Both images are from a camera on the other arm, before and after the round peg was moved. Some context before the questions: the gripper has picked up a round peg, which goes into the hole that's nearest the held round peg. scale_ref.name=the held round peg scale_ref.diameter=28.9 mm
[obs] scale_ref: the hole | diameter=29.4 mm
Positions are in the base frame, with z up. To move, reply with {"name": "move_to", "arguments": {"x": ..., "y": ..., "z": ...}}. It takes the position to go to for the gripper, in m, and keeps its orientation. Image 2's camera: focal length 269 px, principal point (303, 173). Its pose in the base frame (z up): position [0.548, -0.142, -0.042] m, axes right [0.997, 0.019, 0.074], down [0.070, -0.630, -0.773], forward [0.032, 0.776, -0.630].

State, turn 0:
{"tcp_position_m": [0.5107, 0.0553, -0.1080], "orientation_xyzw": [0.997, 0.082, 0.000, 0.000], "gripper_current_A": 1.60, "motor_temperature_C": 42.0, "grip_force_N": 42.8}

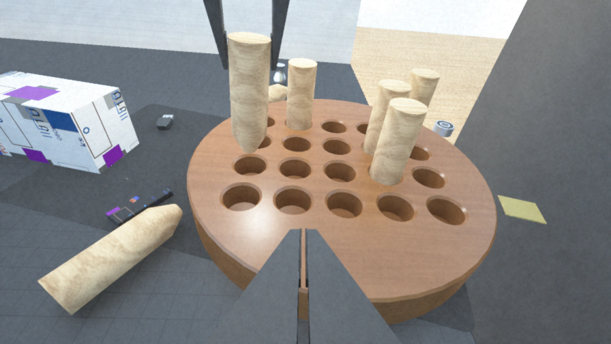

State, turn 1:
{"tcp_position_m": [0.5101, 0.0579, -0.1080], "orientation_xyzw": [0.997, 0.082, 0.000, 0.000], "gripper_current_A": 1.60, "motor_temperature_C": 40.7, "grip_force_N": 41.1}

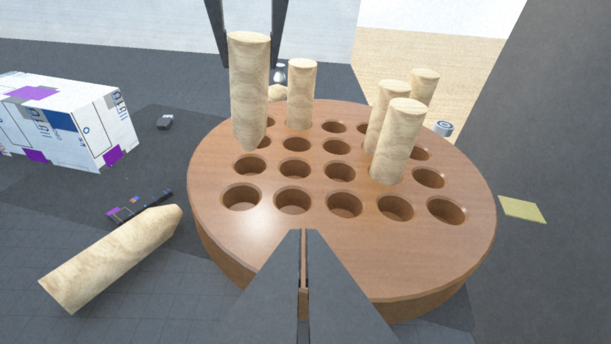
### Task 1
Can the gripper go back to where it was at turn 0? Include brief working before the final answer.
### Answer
Now at [0.5101, 0.0579, -0.1080]
Move by [0.0006, -0.0026, 0.0000]
x: 0.5101 + 0.0006 = 0.5107
y: 0.0579 - 0.0026 = 0.0553
z: -0.1080 + 0.0000 = -0.1080
=> {"name": "move_to", "arguments": {"x": 0.5107, "y": 0.0553, "z": -0.1080}}

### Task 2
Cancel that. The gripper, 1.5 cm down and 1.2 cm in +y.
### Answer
{"name": "move_to", "arguments": {"x": 0.5101, "y": 0.0699, "z": -0.1230}}

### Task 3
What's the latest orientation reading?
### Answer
[0.997, 0.082, 0.000, 0.000]
